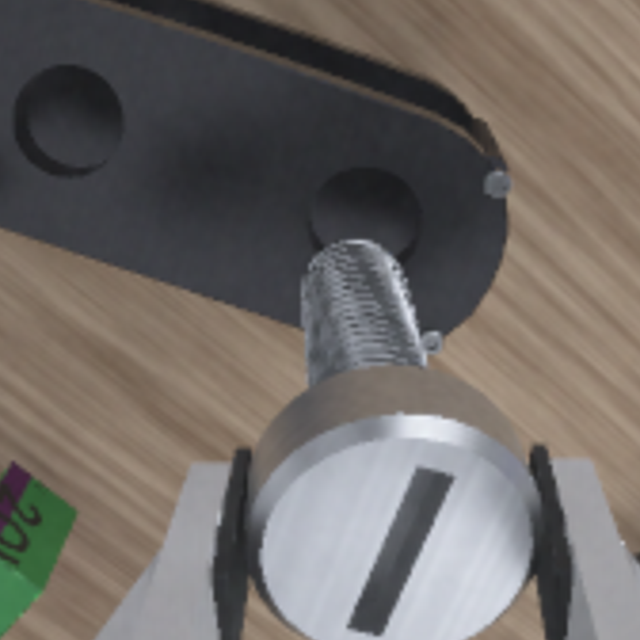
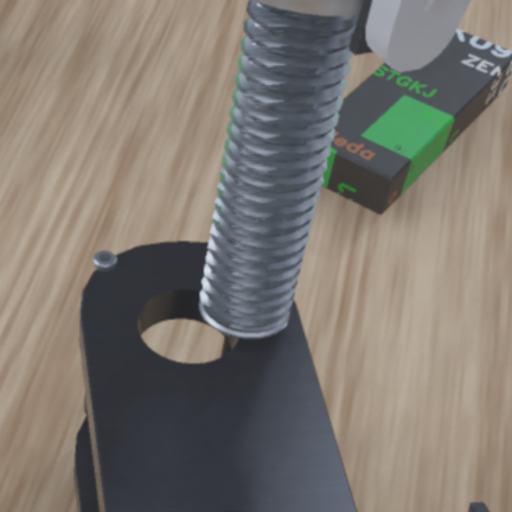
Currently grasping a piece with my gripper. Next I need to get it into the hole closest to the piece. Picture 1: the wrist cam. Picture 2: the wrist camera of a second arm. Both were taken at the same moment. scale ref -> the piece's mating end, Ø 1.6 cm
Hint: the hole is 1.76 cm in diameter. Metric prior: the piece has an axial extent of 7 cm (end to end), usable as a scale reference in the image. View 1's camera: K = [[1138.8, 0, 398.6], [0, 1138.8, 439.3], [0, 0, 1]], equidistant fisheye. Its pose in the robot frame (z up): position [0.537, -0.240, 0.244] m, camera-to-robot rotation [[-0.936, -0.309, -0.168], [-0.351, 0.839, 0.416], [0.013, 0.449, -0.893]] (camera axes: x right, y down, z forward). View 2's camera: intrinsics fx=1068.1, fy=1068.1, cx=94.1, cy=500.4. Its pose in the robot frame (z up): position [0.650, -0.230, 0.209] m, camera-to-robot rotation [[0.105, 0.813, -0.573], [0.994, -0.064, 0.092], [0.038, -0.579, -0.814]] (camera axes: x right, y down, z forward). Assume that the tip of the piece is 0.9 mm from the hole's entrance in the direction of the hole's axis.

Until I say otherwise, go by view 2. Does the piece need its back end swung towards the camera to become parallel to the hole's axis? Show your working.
If it were straight, the piece would be seen about 46° from end-on
It's seen about 53° from end-on
Its back end leans 53 - 46 = 7° away from the camera, so its tip points towards the camera
Final answer: Yes
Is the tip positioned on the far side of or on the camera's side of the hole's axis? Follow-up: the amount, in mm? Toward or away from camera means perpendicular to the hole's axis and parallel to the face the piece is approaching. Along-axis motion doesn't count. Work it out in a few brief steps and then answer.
View 2: tip at (243, 312), hole at (189, 325)
View 1: tip at (353, 285), hole at (365, 223)
Let g be the gap along the axis, d the offset away from view 2's camera, and s the offset to the right in view 2
s ≈ 8.8 mm
In view 2 it looks 3.5 mm out along the axis: 0.71 g + 0.7 d - 0.02 s = 3.5
In view 1 it looks -1.3 mm across the axis (right is positive): 0.83 d - 0.56 s = -1.3
Solving: g = 0.9 mm, d = 4.4 mm
Final answer: 4.4 mm to the far side
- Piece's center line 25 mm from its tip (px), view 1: (365, 357)
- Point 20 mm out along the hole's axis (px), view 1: (362, 263)
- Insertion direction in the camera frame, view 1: [-0.01, -0.45, 0.89]
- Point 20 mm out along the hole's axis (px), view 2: (203, 233)
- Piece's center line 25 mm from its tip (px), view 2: (269, 183)
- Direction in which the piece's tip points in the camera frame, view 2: [-0.06, 0.66, 0.75]
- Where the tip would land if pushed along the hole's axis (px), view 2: (242, 315)
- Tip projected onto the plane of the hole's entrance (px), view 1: (353, 283)
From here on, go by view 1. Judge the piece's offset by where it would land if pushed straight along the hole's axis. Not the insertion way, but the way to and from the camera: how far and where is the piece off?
9.7 mm too far from the camera
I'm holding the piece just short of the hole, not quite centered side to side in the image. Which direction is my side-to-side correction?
Rightward.
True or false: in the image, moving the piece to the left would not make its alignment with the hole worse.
False
